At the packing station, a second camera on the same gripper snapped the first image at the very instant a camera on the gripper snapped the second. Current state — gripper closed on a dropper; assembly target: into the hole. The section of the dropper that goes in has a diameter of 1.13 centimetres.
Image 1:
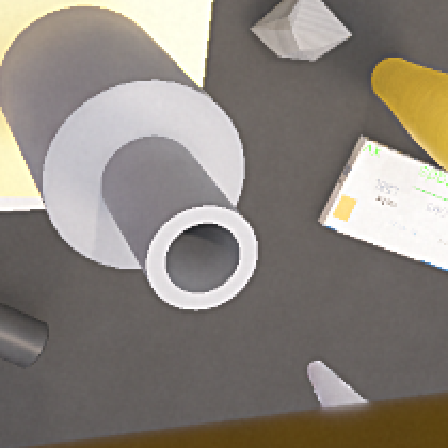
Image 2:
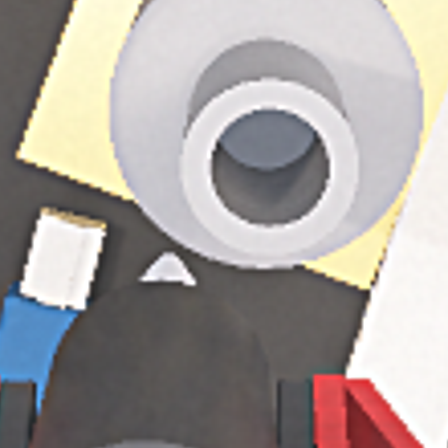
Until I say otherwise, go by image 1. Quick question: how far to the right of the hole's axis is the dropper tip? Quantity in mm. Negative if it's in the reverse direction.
-0.2

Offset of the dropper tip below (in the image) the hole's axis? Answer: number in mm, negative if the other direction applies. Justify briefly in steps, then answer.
Tip at (315, 368), hole at (203, 258)
Gap along the axis ≈ 57.7 mm
Pushed straight in, it lands at (197, 209)
Its miss has a component of 49.9 px toward the top of the picture
Scale that way ≈ 5.49 px/mm
Offset = 49.9 / 5.49 = 9.1 mm
=> -9.1
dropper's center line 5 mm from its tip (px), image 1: (329, 387)
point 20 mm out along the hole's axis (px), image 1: (237, 308)
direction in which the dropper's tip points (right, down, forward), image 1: [-0.46, -0.32, 0.83]
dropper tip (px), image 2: (169, 267)
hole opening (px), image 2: (270, 167)
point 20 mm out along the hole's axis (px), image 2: (272, 201)
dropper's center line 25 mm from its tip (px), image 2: (163, 340)
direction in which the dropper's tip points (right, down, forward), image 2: [-0.01, -0.09, 1.00]
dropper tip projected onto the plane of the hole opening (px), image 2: (185, 155)
